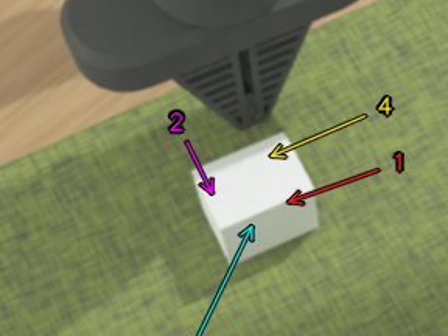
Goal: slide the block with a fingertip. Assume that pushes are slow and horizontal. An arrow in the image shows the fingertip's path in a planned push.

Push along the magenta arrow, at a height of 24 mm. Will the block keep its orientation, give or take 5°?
No
